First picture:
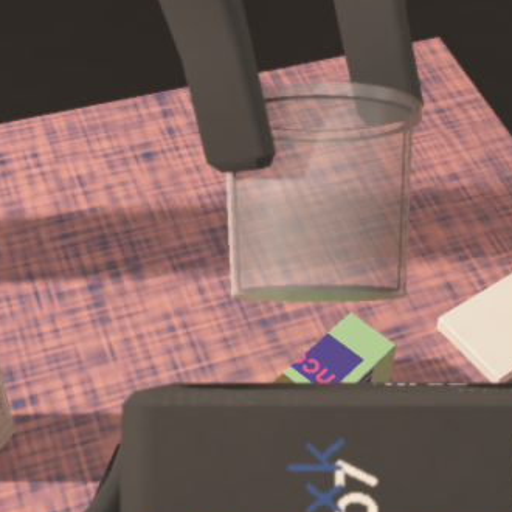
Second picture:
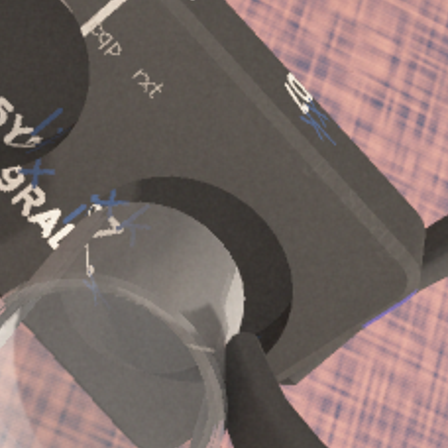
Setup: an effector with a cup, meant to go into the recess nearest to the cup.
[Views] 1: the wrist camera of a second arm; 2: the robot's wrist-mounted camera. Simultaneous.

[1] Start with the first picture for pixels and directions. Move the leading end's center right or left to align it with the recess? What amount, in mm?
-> left, 4.9 mm

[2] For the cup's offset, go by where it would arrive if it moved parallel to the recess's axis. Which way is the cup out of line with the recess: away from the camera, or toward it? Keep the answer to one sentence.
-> It is out of line toward the camera.

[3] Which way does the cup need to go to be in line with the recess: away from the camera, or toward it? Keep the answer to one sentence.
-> It needs to go away from the camera.

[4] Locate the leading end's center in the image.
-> (318, 296)

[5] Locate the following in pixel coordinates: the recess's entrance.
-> (288, 386)

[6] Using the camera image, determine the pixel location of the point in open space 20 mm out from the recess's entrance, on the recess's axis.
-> (288, 263)

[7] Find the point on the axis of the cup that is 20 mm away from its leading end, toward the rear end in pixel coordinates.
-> (318, 174)

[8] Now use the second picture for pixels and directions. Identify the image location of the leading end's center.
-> (146, 290)

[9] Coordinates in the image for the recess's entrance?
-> (177, 281)

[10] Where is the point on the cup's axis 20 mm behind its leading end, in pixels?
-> (112, 357)

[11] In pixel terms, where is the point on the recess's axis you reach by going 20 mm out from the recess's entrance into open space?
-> (148, 341)

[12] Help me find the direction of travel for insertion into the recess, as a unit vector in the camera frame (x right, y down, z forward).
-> [0.36, -0.33, 0.87]

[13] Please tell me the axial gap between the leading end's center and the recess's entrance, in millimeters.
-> 14.4 mm

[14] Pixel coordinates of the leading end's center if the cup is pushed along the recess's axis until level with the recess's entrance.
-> (167, 249)

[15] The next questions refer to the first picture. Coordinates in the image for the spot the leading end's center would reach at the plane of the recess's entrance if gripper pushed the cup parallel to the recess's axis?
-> (318, 386)

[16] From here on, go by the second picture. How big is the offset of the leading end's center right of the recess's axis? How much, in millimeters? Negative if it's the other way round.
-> -3.4

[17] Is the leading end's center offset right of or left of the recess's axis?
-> left
